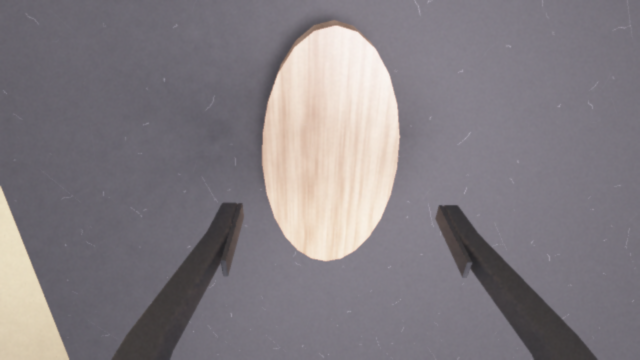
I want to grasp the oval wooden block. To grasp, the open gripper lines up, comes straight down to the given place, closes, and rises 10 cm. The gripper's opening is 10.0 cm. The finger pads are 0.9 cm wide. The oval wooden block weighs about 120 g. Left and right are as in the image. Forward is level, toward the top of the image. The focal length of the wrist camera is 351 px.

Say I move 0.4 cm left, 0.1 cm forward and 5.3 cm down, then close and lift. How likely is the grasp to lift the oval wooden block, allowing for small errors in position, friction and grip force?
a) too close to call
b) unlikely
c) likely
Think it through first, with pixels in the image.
Open fingertips: (251, 158) and (406, 160)
Their height above the table: 1.2 cm
Way in: clear.
The fingers overlap it by 0.6 cm from their tips.
Width at the pads: 8.4 cm
Once gripped, the pads press on it head-on.
Weight: about 120 g
Center of mass: (329, 159), 0.2 cm horizontally from the middle of where it's gripped
The pads can hold that.
Answer: c

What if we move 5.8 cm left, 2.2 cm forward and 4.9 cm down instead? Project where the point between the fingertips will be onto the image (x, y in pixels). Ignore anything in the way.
(240, 132)

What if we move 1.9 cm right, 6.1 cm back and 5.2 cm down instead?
(358, 233)

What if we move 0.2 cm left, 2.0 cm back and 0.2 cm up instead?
(336, 242)

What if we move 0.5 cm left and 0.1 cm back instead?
(331, 212)
